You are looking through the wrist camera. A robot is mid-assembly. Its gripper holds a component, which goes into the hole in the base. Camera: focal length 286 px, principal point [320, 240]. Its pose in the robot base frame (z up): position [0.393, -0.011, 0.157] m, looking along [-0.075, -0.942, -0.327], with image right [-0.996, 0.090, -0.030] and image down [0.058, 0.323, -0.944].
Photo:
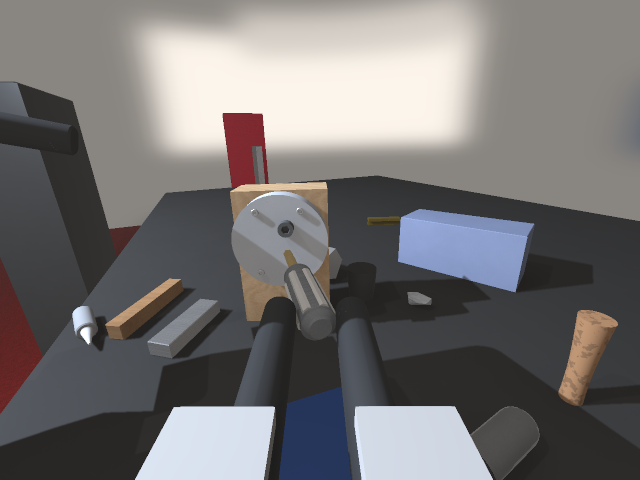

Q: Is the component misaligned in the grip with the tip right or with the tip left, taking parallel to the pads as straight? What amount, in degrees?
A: Left, 15 deg
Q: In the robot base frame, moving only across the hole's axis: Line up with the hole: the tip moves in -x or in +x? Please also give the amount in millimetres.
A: +x, 5 mm
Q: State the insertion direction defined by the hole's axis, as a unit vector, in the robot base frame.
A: [-0.08, -1.00, 0.00]
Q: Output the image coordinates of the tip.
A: [287, 253]
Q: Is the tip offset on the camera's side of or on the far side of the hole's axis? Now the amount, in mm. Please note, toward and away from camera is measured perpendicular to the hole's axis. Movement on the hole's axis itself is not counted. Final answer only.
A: Far side, 3 mm
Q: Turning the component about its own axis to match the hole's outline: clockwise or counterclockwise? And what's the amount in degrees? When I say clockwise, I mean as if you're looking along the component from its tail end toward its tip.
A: Can't tell exactly from this view: somewhere between 23 deg clockwise and 10 deg counterclockwise. A closer look or another angle would help.
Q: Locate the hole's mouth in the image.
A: [285, 230]
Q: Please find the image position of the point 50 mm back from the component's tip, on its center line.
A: [304, 291]
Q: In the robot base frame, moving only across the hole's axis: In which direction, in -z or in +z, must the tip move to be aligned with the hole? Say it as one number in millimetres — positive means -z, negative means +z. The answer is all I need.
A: -5
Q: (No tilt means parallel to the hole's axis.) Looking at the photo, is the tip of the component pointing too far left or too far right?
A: It's pointing too far left.
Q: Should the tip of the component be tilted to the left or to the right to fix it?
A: The tip should be tilted to the right.
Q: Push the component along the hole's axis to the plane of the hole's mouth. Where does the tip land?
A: [292, 236]
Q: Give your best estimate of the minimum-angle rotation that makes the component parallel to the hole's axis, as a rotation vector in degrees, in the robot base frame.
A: [1, 0, -15]
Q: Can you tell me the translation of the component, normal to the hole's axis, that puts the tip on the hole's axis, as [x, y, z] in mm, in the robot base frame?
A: [4.8, -0.4, 4.9]
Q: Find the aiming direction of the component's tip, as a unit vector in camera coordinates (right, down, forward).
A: [-0.27, -0.33, 0.91]
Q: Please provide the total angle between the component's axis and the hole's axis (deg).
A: 15 deg
